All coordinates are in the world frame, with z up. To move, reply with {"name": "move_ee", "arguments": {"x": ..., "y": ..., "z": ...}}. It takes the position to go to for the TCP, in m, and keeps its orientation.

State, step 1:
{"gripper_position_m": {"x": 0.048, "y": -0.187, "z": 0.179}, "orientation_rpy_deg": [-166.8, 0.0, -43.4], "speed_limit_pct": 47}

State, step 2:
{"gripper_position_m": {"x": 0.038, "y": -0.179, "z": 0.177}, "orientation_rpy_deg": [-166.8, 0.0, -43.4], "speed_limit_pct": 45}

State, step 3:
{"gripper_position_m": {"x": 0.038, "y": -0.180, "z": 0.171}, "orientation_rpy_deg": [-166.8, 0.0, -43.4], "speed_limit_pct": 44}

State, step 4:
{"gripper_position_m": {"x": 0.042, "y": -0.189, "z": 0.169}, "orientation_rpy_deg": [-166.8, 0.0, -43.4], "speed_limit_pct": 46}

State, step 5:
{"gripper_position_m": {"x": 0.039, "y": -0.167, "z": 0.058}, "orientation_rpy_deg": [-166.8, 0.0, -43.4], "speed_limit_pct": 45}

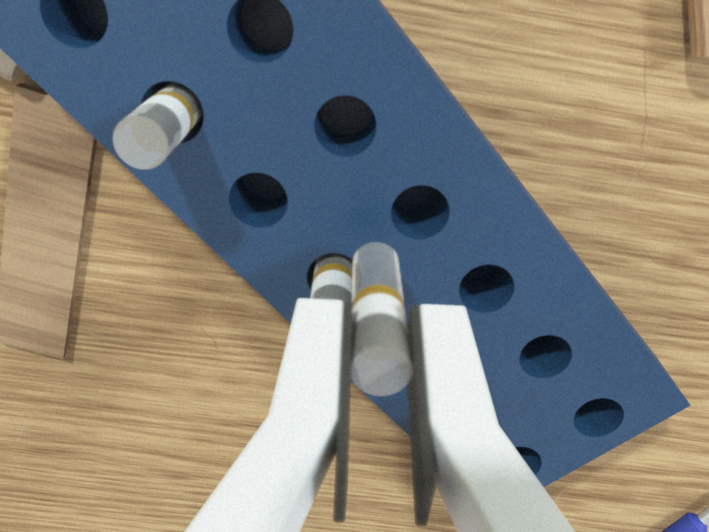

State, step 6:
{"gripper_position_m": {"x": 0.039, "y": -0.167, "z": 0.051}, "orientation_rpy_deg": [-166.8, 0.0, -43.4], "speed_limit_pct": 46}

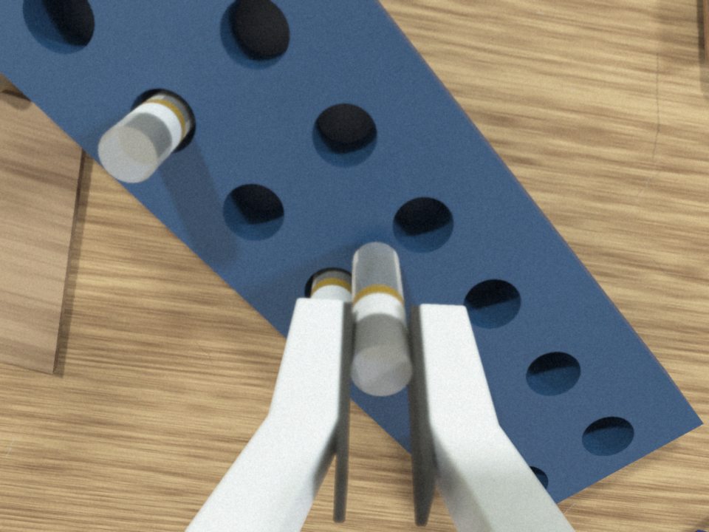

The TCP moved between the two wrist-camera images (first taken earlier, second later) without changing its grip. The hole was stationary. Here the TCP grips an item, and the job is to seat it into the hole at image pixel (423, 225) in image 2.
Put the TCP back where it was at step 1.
{"name": "move_ee", "arguments": {"x": 0.048, "y": -0.187, "z": 0.179}}
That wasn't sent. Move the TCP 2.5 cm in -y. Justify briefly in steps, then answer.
Now at {"x": 0.039, "y": -0.167, "z": 0.051}
Move by {"x": 0.000, "y": -0.025, "z": 0.000}
x: 0.039 + 0.000 = 0.039
y: -0.167 - 0.025 = -0.192
z: 0.051 + 0.000 = 0.051
Answer: {"name": "move_ee", "arguments": {"x": 0.039, "y": -0.192, "z": 0.051}}
